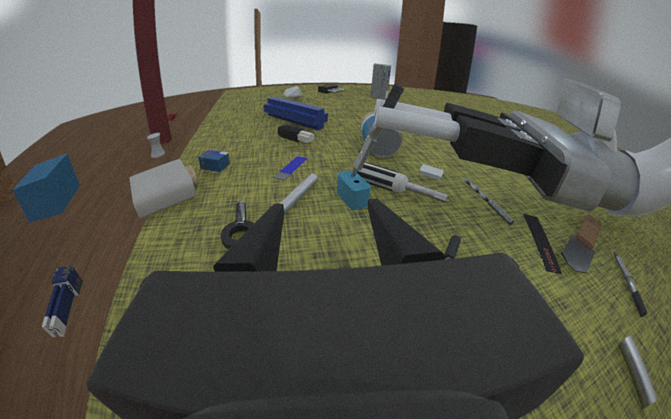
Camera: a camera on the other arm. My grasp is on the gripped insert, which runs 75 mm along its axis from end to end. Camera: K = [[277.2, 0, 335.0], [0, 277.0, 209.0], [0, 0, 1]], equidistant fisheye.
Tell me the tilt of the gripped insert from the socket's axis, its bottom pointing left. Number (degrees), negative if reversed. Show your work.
Bottom at (351, 176)
50 mm back along its center line: (382, 118)
If it were straight, that would be at (357, 112)
The difference has a component of 25.5 px right
At about 1.51 px/mm, that's 25.5 / 1.51 = 16.9 mm
Its top leans asin(16.9 / 50) = 20° that way, so its bottom points left
Answer: 20
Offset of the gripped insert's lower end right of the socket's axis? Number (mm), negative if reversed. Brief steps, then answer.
Bottom at (351, 176), socket at (356, 181)
Gap along the axis ≈ 2.8 mm
Pushed straight in, it lands at (351, 180)
Its miss has a component of 5.1 px left
Scale that way ≈ 1.34 px/mm
Offset = 5.1 / 1.34 = 3.8 mm
Answer: -3.8
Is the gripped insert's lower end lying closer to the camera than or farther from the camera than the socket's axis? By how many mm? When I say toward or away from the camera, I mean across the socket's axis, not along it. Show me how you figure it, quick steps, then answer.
Bottom at (351, 176), socket at (356, 181)
Gap along the axis ≈ 2.8 mm
Pushed straight in, it lands at (351, 180)
Its miss has a component of 0.9 px farther from the camera
Scale that way ≈ 0.68 px/mm
Offset = 0.9 / 0.68 = 1.3 mm
Answer: 1.3 mm farther
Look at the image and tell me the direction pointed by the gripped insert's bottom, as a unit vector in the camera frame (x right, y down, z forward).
[-0.38, 0.72, 0.58]
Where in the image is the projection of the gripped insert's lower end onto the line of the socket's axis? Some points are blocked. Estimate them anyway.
(356, 178)
